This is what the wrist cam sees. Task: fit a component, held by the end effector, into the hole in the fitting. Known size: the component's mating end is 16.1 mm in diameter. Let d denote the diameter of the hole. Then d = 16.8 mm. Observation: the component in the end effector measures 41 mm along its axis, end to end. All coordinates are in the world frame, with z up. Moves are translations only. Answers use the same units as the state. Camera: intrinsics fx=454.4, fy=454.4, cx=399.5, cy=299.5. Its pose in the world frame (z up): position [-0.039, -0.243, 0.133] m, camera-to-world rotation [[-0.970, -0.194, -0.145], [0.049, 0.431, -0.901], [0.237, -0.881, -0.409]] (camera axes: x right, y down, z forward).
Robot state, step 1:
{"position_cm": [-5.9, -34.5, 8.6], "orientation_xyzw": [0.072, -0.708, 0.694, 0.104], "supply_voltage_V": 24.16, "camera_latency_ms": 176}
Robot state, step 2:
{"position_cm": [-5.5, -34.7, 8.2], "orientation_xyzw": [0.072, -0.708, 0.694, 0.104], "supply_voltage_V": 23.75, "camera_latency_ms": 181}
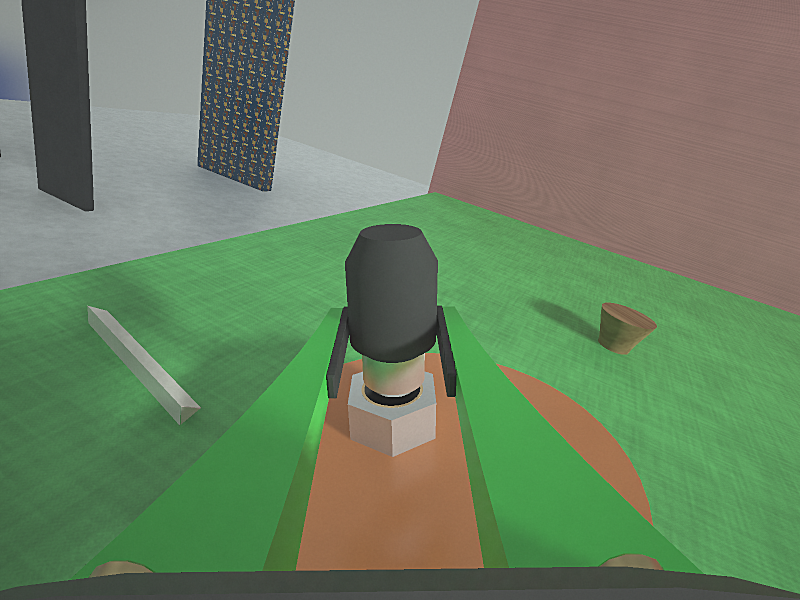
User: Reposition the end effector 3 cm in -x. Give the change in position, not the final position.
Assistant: [-3.0, 0.0, 0.0]
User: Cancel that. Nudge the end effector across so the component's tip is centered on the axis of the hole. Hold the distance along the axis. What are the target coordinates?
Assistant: [-5.5, -36.0, 8.2]
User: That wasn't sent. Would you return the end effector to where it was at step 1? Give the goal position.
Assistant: [-5.9, -34.5, 8.6]
